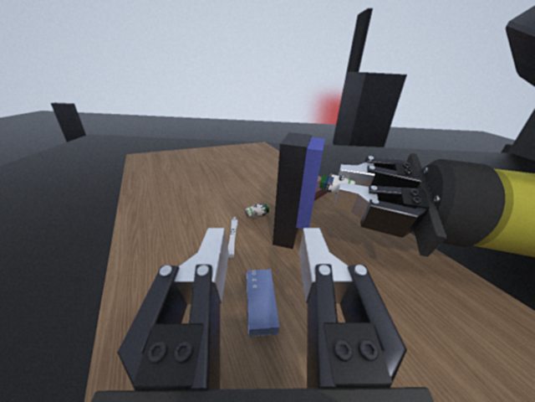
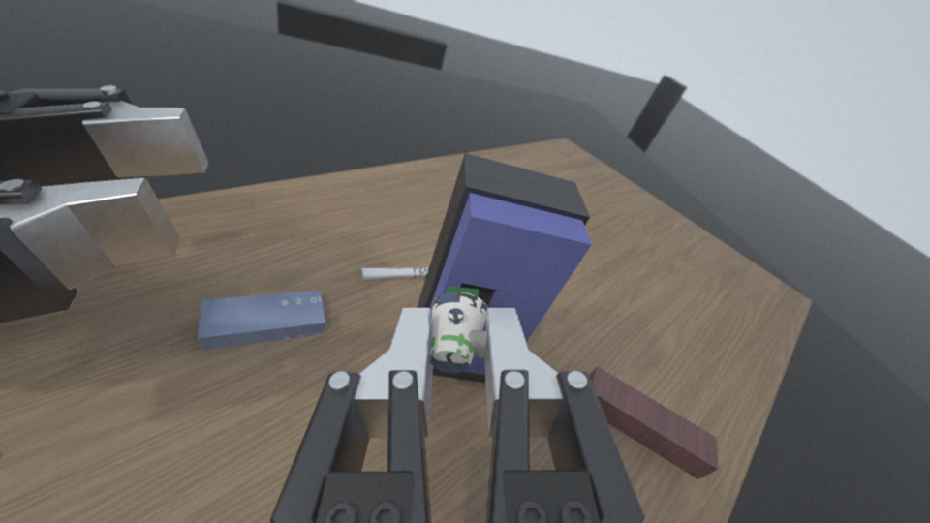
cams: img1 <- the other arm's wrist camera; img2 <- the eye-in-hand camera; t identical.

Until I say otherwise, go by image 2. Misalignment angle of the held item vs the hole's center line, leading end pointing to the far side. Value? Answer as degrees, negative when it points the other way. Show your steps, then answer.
If it were straight, the held item would be seen about 47° from end-on
It's seen about 42° from end-on
Its back end leans 47 - 42 = 5° to the near side, so its leading end points to the far side
Final answer: 5

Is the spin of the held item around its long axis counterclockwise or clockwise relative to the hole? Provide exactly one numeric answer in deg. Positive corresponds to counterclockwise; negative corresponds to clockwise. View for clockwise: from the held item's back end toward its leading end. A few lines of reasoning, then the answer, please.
Across its leading end, its midline runs from (449,294) to (477,297)
Matched to the hole, that would run from (449,291) to (476,299)
So it's rolled about 16° counterclockwise
Final answer: 16

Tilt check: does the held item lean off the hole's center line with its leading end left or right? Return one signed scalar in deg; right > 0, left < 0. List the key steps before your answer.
Leading end at (463,295)
20 mm back along its center line: (454,339)
If it were straight, that would be at (463,344)
The difference has a component of 9.2 px left
At about 3.32 px/mm, that's 9.2 / 3.32 = 2.8 mm
Its back end leans asin(2.8 / 20) = 8° that way, so its leading end points right
Final answer: 8

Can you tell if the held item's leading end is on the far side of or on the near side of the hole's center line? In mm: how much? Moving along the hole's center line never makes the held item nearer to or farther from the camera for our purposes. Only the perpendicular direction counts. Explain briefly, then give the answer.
Image 2: leading end at (463,295), hole at (475,295)
Image 1: leading end at (320,181), hole at (317,181)
Let g be the gap along the axis, d the offset away from image 2's camera, and s the offset to the right in image 2
s ≈ -4.2 mm
In image 2 it looks -0.2 mm out along the axis: 0.74 g + 0.68 d + 0.01 s = -0.2
In image 1 it looks 3.2 mm out along the axis: 1.0 g = 3.2
Solving: g = 3.2 mm, d = -3.7 mm
Final answer: near side, 3.7 mm

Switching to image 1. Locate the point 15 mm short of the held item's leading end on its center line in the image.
(337,184)

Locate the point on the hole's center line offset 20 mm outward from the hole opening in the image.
(339,184)

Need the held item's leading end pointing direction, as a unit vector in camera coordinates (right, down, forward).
[-0.91, -0.20, 0.36]

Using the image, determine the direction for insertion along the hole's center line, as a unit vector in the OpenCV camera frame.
[-0.97, -0.17, 0.20]

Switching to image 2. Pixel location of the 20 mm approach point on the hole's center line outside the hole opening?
(477,342)

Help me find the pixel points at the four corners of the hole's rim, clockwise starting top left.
(462,284), (495,290), (487,306), (456,300)

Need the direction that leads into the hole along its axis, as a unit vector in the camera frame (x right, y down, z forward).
[-0.01, -0.67, 0.74]

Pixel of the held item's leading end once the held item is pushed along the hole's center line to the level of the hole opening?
(463,288)

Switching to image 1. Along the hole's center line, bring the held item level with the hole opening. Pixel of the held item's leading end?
(317,181)

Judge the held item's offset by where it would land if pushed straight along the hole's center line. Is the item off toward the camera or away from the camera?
toward the camera

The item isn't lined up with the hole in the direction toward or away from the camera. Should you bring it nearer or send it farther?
Farther
